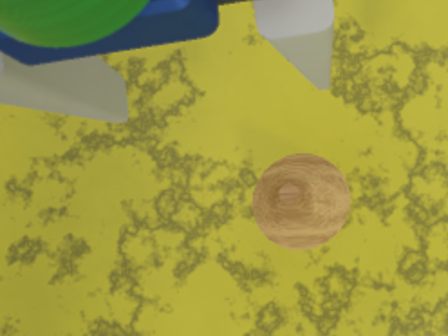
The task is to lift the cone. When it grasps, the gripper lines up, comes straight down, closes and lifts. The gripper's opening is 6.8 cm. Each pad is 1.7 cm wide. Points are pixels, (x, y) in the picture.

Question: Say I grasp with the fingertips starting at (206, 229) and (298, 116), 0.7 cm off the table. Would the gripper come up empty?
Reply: Yes.
